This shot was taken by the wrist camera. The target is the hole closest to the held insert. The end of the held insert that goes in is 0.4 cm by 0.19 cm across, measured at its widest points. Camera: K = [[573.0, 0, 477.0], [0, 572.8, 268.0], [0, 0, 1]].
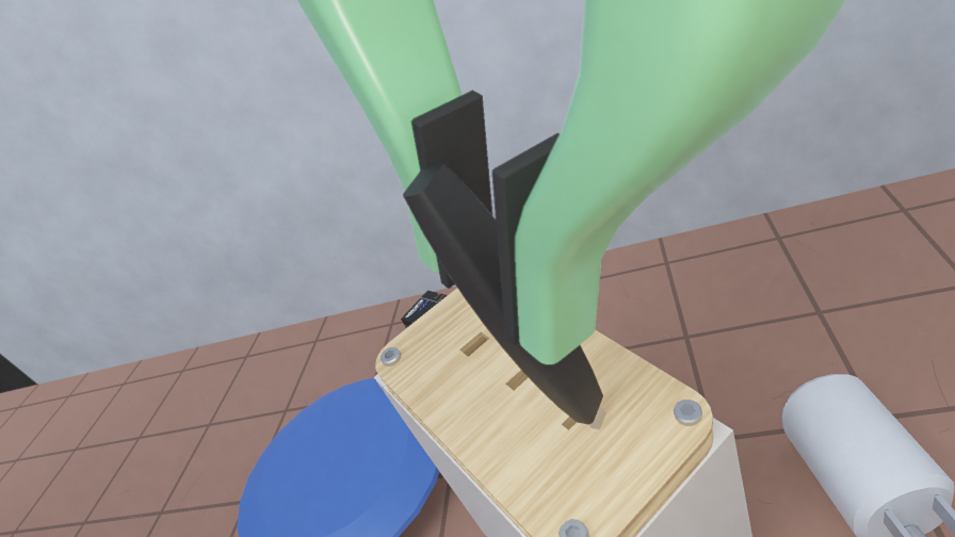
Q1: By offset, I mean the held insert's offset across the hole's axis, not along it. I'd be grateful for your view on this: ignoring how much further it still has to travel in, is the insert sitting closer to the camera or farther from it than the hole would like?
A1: closer
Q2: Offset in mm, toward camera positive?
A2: 2.2 mm
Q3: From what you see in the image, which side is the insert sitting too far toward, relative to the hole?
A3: The right
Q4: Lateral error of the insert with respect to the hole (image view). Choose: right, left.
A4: Right
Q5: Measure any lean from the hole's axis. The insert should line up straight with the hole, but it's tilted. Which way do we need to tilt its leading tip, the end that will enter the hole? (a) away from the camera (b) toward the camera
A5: a
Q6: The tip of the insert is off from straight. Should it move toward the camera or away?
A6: away
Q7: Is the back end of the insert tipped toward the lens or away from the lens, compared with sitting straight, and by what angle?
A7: Away from the lens, 5°
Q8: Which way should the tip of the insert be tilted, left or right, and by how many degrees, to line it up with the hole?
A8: Left, 13 degrees
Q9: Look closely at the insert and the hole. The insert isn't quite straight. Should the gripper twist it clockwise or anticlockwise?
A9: clockwise
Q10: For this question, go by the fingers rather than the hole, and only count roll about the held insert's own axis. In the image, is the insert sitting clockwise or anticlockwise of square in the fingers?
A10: anticlockwise
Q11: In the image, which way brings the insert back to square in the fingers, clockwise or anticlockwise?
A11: clockwise
